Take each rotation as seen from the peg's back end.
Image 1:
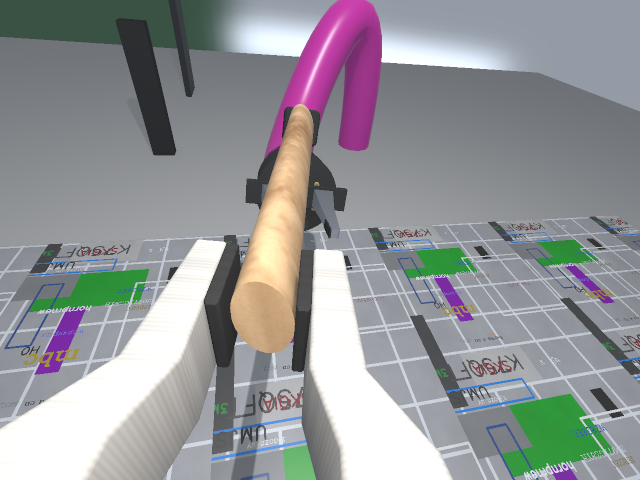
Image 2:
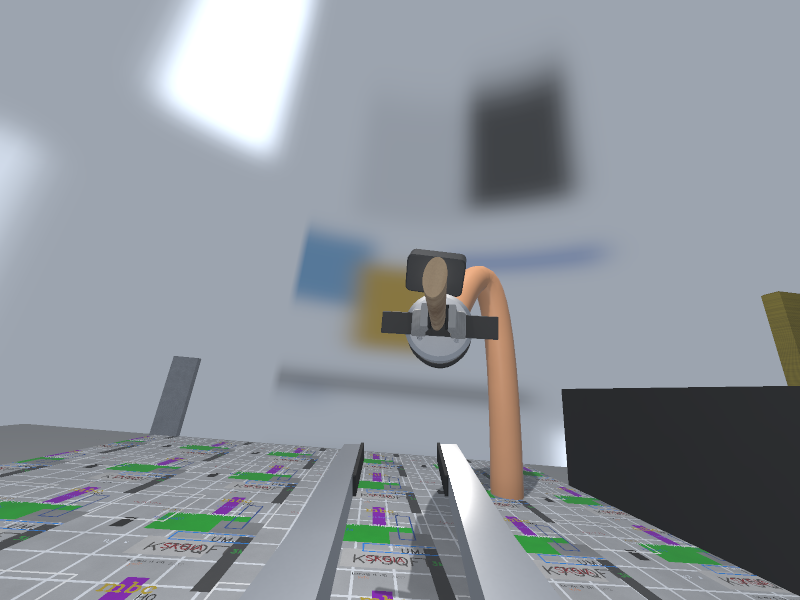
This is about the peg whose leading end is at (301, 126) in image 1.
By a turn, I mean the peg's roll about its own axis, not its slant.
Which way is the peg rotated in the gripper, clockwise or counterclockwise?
counterclockwise
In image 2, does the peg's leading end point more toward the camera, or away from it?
toward
